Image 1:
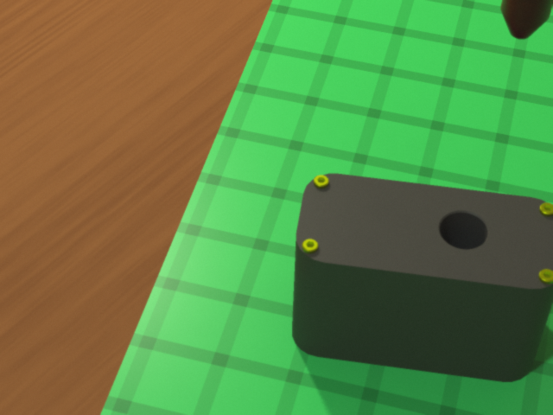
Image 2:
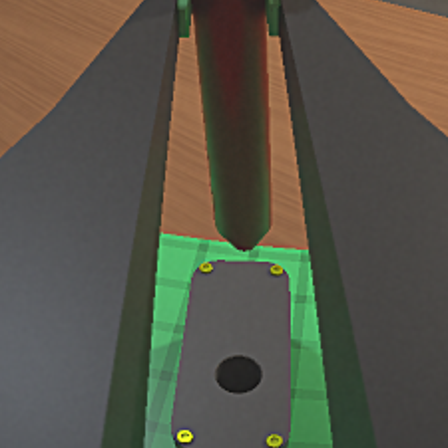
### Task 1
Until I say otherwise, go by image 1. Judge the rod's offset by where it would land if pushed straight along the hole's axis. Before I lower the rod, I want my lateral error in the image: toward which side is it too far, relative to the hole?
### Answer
The right.
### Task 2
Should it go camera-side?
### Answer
Yes.
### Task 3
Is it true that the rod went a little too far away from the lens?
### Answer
Yes
